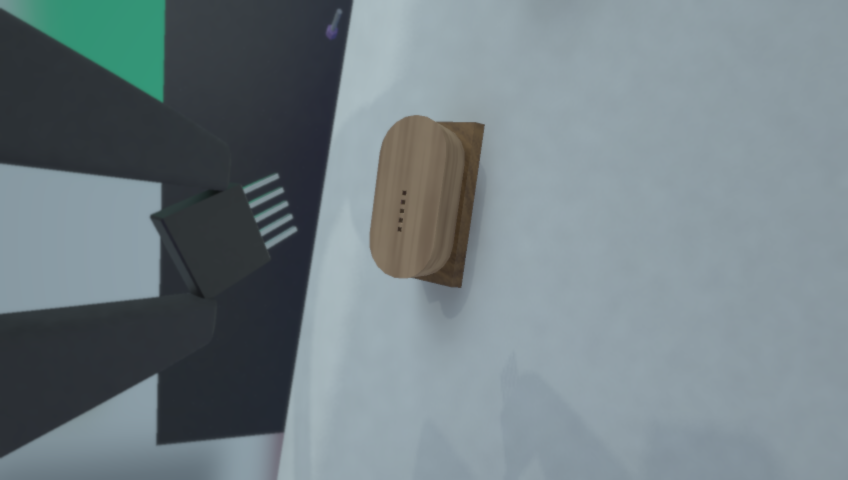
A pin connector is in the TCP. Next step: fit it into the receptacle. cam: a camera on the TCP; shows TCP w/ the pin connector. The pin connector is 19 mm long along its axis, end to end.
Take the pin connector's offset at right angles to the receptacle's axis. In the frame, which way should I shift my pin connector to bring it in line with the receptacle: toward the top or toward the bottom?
top
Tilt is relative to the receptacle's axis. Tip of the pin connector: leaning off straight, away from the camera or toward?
Toward
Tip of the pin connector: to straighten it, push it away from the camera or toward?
Away
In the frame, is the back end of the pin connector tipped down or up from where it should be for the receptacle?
down
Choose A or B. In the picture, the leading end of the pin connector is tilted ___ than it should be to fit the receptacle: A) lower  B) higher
B
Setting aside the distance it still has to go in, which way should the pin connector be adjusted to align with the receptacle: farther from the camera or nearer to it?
Farther
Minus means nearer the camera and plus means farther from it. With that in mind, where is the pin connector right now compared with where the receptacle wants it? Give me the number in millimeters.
-4 mm
